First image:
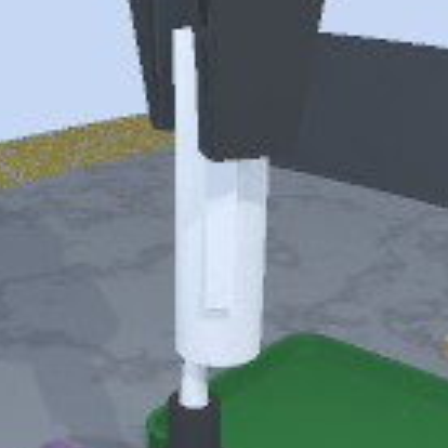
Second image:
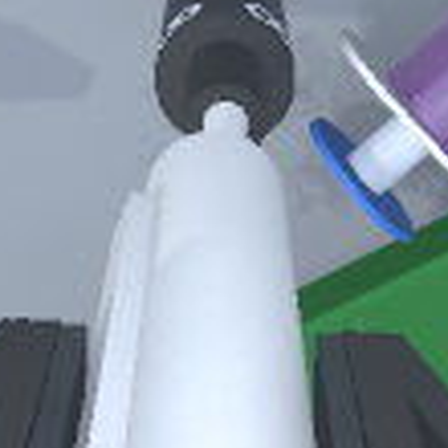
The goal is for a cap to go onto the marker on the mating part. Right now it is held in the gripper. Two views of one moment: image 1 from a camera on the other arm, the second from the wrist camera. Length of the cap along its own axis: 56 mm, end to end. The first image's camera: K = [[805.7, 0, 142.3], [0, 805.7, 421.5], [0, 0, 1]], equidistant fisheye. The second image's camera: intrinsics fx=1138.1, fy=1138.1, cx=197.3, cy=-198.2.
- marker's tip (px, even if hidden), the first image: (194, 352)
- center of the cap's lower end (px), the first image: (217, 348)
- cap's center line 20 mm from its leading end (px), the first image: (220, 243)
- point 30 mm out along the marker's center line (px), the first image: (196, 191)
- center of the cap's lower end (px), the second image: (214, 196)
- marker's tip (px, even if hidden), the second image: (225, 159)
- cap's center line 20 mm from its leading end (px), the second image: (213, 293)
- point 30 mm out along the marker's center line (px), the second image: (227, 307)
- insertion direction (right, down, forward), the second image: [0.02, -0.11, 0.99]
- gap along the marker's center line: 0.7 mm
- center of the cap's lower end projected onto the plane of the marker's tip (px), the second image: (214, 193)
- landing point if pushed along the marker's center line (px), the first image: (217, 352)
